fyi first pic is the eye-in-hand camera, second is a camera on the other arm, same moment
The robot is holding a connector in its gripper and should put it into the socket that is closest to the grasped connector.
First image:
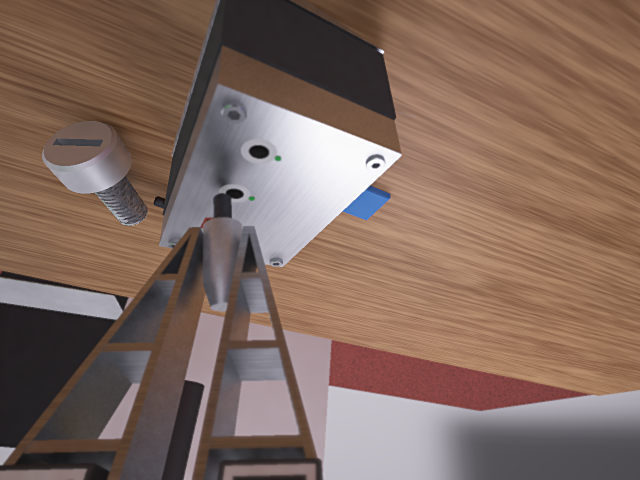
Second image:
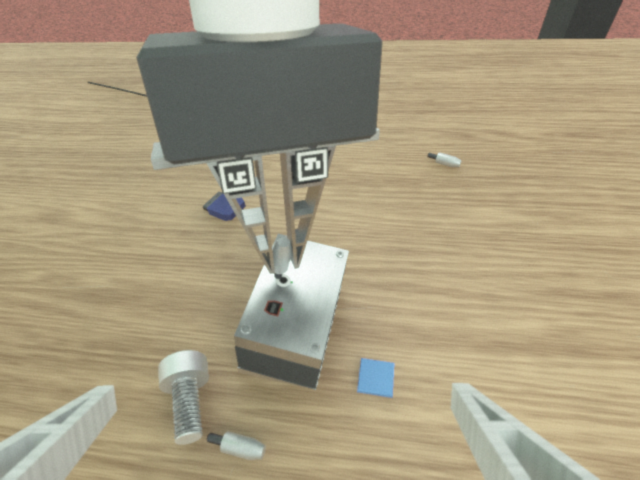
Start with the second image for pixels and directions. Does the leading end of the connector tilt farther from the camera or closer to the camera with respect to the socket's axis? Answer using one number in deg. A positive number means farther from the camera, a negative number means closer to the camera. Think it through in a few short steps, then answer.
If it were straight, the connector would be seen about 35° from end-on
It's seen about 35° from end-on
Its rear end leans 35 - 35 = 0°
Final answer: 0
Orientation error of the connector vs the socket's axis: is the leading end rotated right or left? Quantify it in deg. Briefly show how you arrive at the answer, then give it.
Leading end at (277, 276)
30 mm back along its center line: (282, 248)
If it were straight, that would be at (278, 247)
The difference has a component of 4.4 px right
At about 1.69 px/mm, that's 4.4 / 1.69 = 2.6 mm
Its rear end leans asin(2.6 / 30) = 5° that way, so its leading end points left
Final answer: 5 deg left
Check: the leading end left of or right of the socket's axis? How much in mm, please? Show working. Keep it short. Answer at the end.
Leading end at (277, 276), socket at (283, 280)
Gap along the axis ≈ 2.4 mm
Pushed straight in, it lands at (277, 278)
Its miss has a component of 5.6 px left
Scale that way ≈ 1.52 px/mm
Offset = 5.6 / 1.52 = 3.7 mm
Final answer: 3.7 mm left
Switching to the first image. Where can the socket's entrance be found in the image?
(234, 193)
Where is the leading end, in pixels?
(222, 196)
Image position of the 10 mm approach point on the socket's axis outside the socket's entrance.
(233, 220)
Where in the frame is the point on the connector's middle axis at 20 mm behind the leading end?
(223, 254)
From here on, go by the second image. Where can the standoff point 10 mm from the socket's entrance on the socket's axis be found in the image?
(283, 271)
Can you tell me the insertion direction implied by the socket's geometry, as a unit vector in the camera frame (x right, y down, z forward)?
[-0.10, 0.65, 0.75]
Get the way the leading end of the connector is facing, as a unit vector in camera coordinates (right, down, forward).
[-0.18, 0.64, 0.75]
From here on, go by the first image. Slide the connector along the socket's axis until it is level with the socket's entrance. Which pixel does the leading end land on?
(222, 190)
